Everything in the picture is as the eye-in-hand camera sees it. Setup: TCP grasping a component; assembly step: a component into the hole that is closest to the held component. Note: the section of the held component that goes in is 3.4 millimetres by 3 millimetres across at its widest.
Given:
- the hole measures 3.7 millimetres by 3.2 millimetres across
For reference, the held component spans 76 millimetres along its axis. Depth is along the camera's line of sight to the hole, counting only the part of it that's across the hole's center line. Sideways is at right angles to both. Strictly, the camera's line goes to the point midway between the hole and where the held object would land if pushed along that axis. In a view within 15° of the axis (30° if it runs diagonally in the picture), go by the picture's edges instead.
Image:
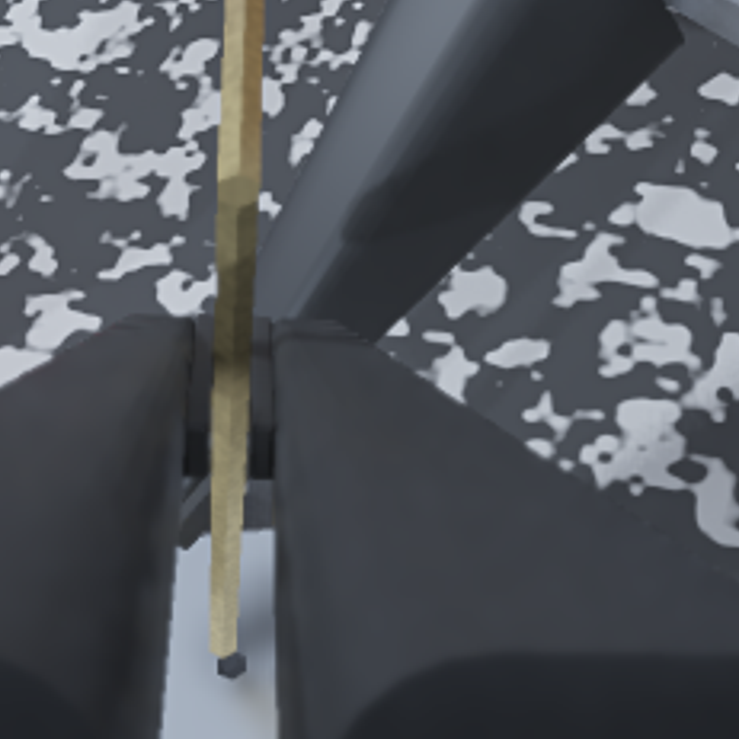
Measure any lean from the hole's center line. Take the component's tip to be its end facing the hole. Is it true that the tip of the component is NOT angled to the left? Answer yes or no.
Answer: no

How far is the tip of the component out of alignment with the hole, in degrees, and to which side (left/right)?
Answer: 12 degrees, left
